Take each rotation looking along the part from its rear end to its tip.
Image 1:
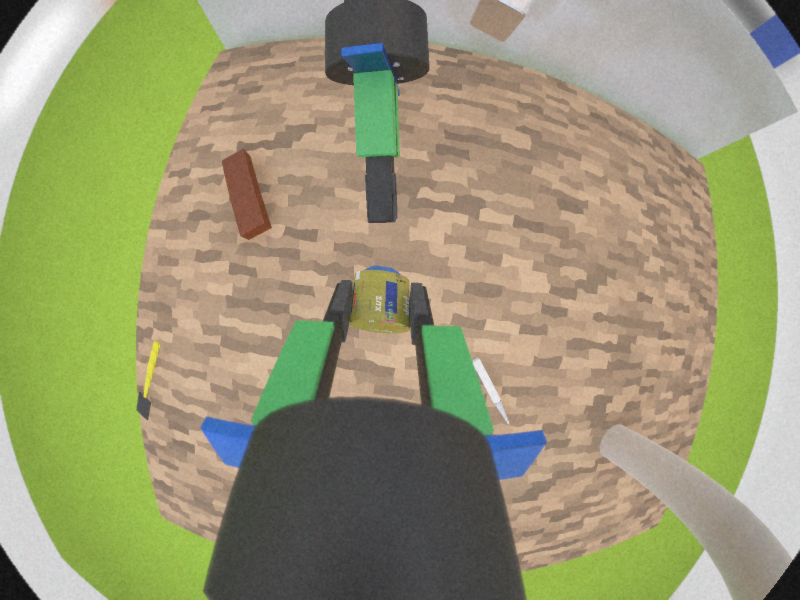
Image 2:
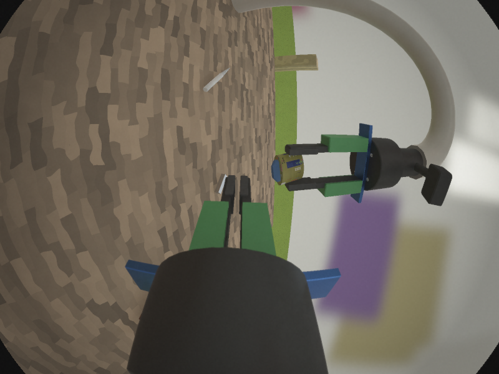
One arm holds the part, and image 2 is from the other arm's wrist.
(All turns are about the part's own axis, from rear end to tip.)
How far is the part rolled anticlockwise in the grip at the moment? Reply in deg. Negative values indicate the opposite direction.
-9

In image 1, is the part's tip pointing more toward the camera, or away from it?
away

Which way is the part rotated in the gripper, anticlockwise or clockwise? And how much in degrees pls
clockwise, 9°
